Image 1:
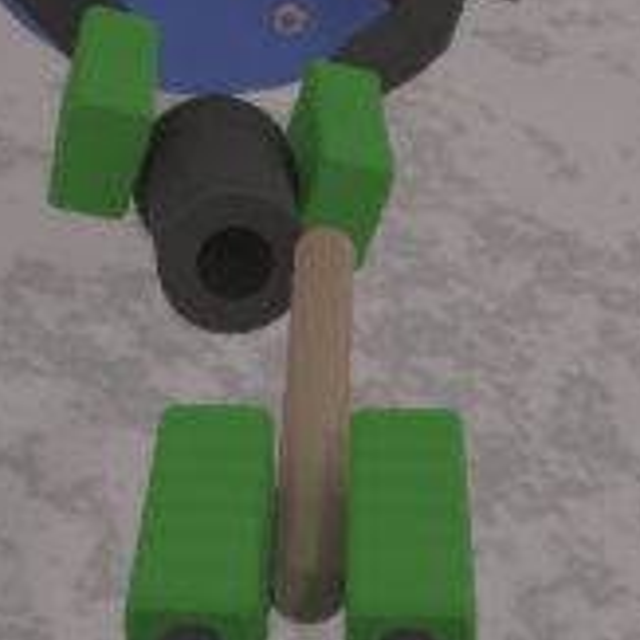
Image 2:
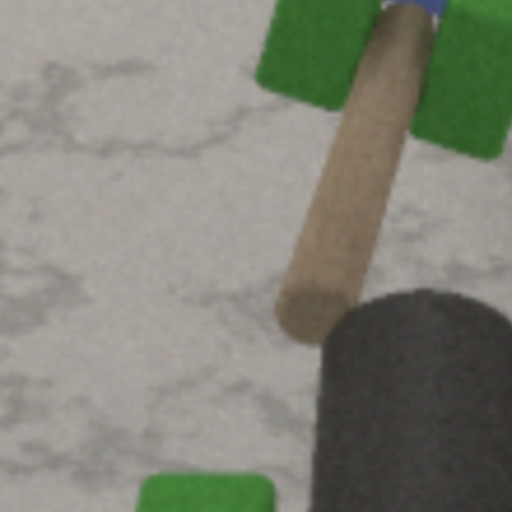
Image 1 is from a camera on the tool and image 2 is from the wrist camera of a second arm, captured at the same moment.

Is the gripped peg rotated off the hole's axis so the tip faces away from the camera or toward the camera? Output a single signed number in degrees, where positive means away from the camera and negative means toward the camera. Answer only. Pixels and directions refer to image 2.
-12.3
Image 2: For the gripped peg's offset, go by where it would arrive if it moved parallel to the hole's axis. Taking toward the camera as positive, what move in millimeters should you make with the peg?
-2.7 mm
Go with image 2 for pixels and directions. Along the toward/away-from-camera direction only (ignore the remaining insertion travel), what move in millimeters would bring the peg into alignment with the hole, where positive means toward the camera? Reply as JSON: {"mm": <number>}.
{"mm": -2.7}
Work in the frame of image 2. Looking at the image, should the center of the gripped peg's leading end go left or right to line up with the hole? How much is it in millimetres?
right, 7.8 mm
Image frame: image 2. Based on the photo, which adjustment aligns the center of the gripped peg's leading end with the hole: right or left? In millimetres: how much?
right, 7.8 mm
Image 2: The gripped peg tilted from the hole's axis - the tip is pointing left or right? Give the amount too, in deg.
left, 7.2°
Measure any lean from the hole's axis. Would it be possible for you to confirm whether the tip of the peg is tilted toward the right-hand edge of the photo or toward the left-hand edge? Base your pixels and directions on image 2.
It is tilted toward the left-hand edge.
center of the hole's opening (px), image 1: (235,263)
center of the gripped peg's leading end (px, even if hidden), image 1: (325,250)
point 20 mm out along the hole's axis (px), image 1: (257,355)
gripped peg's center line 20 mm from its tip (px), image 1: (318,382)
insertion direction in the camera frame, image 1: [-0.14, -0.18, 0.97]
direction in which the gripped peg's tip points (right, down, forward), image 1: [0.03, -0.36, 0.93]
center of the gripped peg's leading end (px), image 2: (312,317)
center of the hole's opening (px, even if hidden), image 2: (425,358)
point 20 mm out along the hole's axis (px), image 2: (431,157)
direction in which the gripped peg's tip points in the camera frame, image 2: [-0.11, 0.39, -0.91]
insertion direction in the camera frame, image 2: [0.00, 0.59, -0.81]
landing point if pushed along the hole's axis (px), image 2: (311,325)
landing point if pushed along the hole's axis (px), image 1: (324,247)
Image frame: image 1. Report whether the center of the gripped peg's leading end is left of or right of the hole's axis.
right
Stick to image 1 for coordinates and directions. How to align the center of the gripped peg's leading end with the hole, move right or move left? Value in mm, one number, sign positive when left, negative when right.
8.1
